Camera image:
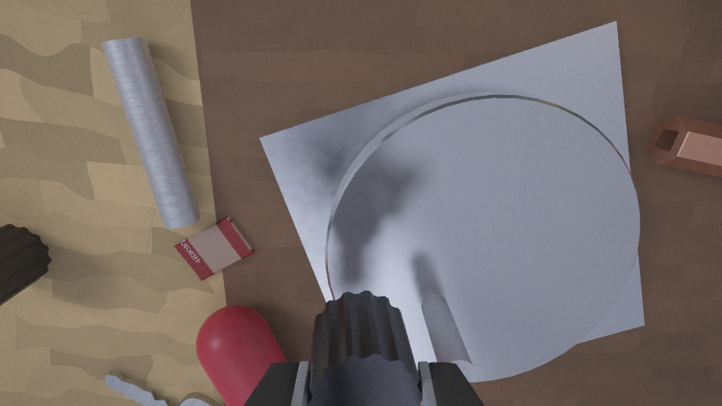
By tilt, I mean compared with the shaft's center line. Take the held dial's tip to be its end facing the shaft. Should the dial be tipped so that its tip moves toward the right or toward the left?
Its tip should move toward the right.

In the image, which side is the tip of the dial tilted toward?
Left

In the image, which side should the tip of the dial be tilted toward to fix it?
Right

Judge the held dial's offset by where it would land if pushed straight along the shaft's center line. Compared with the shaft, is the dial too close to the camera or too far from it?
Too close

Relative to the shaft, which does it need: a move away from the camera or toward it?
away

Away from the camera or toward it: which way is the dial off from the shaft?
toward

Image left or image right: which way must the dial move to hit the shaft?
Image right

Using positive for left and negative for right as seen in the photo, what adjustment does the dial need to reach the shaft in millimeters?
-22 mm
